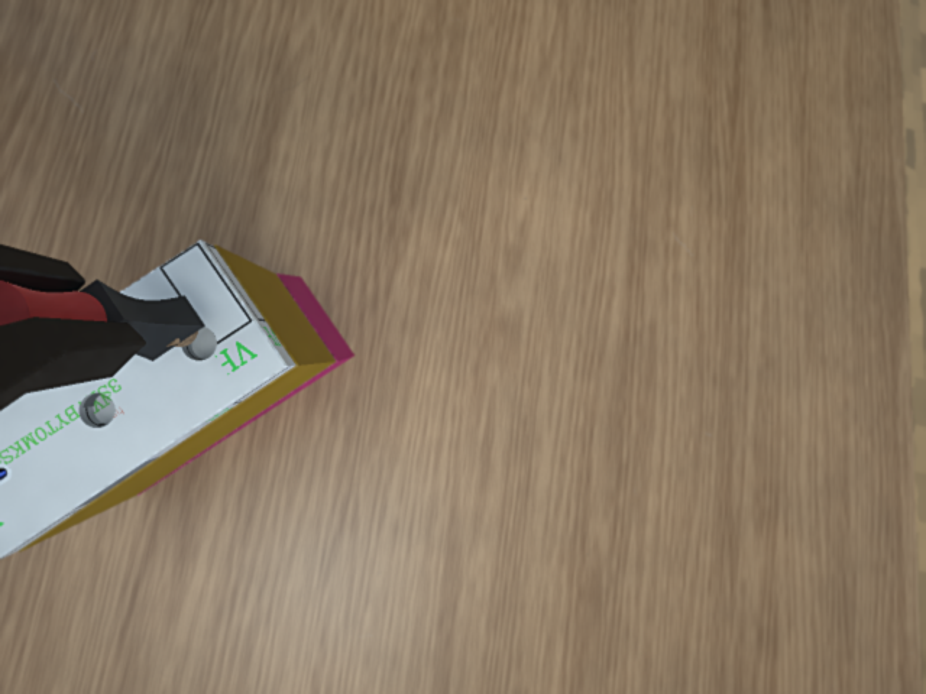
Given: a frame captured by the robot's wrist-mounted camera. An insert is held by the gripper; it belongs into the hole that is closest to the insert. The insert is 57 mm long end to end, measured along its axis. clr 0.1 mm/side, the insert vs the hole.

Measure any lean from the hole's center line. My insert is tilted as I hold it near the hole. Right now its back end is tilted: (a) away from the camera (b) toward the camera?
a
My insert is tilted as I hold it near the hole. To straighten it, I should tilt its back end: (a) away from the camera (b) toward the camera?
b
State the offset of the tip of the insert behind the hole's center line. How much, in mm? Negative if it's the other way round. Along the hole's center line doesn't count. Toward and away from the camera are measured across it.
2.8
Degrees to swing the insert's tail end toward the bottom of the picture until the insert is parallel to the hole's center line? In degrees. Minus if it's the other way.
-1
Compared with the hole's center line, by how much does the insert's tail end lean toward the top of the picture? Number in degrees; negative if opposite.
-1
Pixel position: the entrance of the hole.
x=199, y=343
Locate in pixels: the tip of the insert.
x=181, y=329
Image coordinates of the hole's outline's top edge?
x=200, y=325
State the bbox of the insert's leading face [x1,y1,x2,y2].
[165, 312, 198, 345]
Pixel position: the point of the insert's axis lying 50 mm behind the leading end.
x=27, y=319
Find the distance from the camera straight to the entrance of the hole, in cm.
16.4 cm
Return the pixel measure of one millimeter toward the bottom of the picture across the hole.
3.5
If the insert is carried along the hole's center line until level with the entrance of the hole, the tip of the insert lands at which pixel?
x=189, y=329
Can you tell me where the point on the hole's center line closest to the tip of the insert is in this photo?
x=191, y=343
